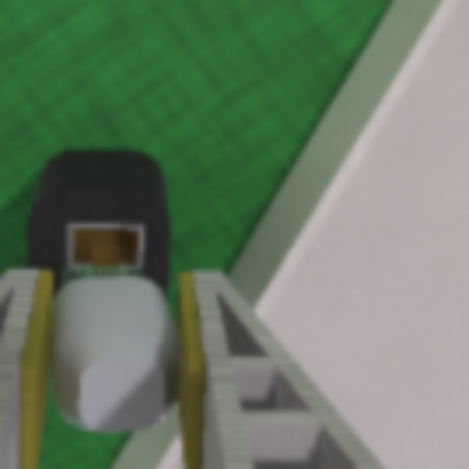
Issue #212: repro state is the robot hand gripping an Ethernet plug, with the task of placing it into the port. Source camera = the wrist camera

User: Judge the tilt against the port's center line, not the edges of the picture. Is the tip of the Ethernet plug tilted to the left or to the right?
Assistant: The tip is tilted to the left.

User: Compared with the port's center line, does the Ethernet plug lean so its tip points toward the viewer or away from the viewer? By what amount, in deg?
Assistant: 4 degrees away

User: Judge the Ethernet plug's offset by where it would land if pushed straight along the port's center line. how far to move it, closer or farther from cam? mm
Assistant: farther, 6.7 mm

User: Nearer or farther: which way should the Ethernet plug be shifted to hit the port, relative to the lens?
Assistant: Farther
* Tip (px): [100, 287]
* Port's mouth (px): [105, 246]
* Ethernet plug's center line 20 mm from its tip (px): [111, 340]
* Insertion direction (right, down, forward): [-0.06, -0.20, 0.98]
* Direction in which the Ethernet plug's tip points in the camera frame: [-0.15, -0.15, 0.98]
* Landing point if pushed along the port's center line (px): [105, 210]
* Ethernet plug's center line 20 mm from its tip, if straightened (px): [97, 349]
